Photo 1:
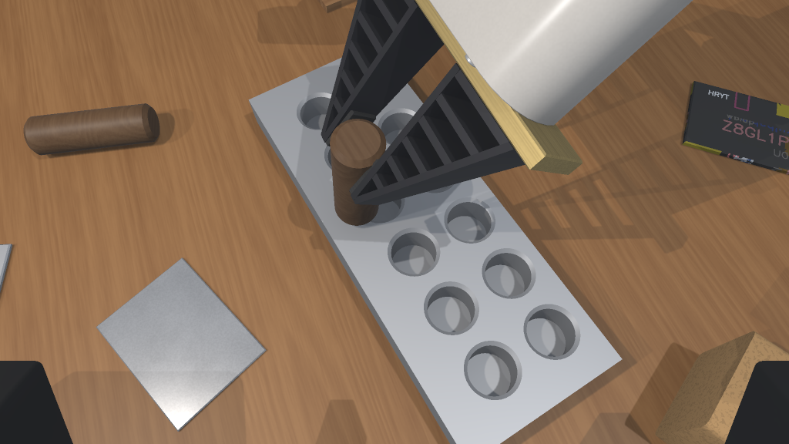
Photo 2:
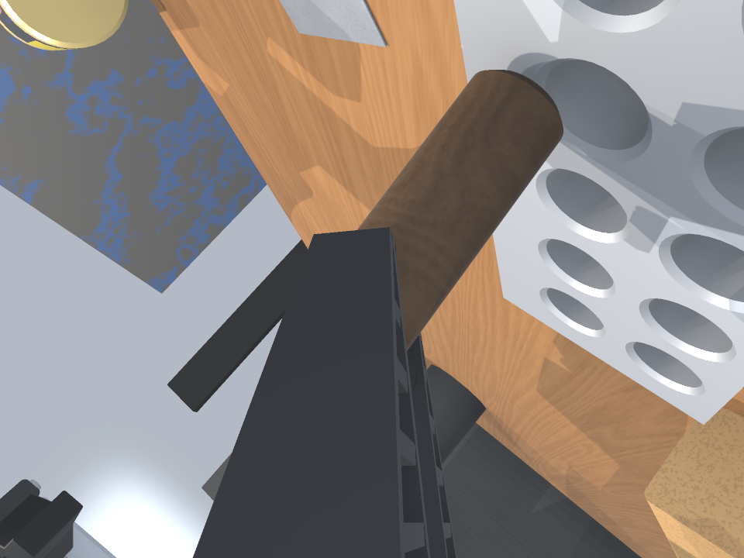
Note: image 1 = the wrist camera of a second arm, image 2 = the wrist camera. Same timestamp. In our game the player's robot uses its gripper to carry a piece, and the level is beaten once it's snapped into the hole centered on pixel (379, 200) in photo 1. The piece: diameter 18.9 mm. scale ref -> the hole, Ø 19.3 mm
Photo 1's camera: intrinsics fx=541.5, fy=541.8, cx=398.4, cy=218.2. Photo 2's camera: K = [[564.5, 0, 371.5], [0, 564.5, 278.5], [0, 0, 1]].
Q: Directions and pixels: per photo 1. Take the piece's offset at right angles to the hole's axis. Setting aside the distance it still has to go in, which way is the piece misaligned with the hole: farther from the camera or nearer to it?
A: Nearer
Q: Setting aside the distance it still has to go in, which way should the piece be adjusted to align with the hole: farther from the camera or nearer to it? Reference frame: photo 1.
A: Farther
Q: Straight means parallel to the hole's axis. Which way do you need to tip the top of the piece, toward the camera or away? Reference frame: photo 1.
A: away
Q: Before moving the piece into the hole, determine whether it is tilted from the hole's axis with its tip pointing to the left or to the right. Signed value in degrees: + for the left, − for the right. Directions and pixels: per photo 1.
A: 4
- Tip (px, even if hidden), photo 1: (356,206)
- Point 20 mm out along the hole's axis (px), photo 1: (378,177)
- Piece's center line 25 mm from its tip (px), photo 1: (357,182)
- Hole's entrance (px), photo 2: (588,113)
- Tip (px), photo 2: (521,101)
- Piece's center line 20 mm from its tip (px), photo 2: (455,190)
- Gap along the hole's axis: 0.0034 m
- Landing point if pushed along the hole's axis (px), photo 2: (533,87)
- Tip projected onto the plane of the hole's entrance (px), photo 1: (357,210)
